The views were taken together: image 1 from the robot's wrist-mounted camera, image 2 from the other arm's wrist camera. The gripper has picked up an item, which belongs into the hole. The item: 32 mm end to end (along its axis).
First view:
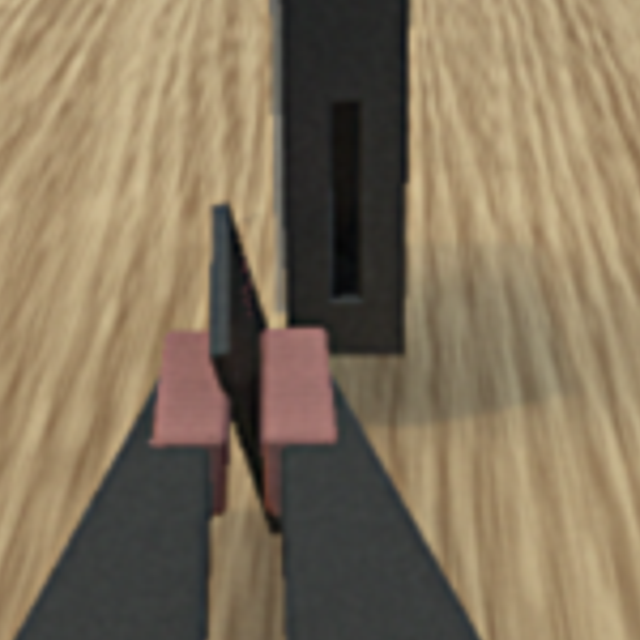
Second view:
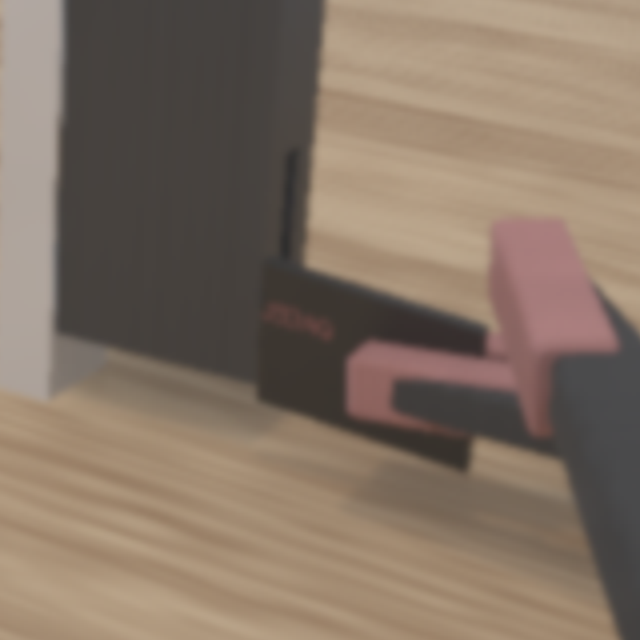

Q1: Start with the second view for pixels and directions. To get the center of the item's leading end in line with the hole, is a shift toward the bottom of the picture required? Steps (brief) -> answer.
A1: Leading end at (261, 329), hole at (286, 237)
Gap along the axis ≈ 2.5 mm
Pushed straight in, it lands at (245, 325)
Its miss has a component of 95.6 px toward the bottom of the picture
Scale that way ≈ 7.13 px/mm
Offset = 95.6 / 7.13 = 13.4 mm
So: no

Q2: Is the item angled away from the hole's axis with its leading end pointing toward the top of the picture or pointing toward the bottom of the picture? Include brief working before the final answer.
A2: Leading end at (261, 329)
10 mm back along its center line: (327, 351)
If it were straight, that would be at (327, 346)
The difference has a component of 5.3 px toward the bottom of the picture
At about 7.36 px/mm, that's 5.3 / 7.36 = 0.7 mm
Its back end leans asin(0.7 / 10) = 4° that way, so its leading end points toward the top of the picture
So: up

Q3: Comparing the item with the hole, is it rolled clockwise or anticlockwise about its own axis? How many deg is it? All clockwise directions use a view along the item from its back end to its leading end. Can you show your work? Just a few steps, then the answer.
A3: Across its leading end, its midline runs from (258, 397) to (265, 258)
Matched to the hole, that would run from (249, 406) to (274, 249)
So it's rolled about 14° anticlockwise
So: anticlockwise, 14 deg

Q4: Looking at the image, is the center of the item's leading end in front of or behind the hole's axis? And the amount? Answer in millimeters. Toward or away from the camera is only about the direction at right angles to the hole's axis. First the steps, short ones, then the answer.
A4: The second view: leading end at (261, 329), hole at (286, 237)
The first view: leading end at (248, 288), hole at (345, 203)
Let g be the gap along the axis, d the offset away from the second view's camera, and s the offset downward in the second view
s ≈ 13.4 mm
In the second view it looks -0.5 mm out along the axis: 0.92 g + 0.38 d - 0.01 s = -0.5
In the first view it looks -12.7 mm across the axis (right is positive): 0.87 d - 0.48 s = -12.7
Solving: g = 2.6 mm, d = -7.2 mm
So: in front, 7.2 mm

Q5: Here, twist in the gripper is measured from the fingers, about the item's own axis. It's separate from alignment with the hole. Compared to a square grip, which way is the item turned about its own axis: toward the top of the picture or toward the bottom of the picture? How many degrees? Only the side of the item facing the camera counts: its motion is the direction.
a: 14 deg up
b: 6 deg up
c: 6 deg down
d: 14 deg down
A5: d

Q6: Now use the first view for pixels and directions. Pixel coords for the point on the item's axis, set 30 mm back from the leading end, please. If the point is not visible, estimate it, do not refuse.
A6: (250, 436)

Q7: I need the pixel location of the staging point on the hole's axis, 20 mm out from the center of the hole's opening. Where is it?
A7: (354, 276)

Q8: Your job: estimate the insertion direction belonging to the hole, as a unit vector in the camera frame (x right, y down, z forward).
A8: [0.00, -0.48, 0.88]

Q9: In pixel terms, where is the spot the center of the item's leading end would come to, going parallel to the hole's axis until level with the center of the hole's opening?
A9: (248, 279)
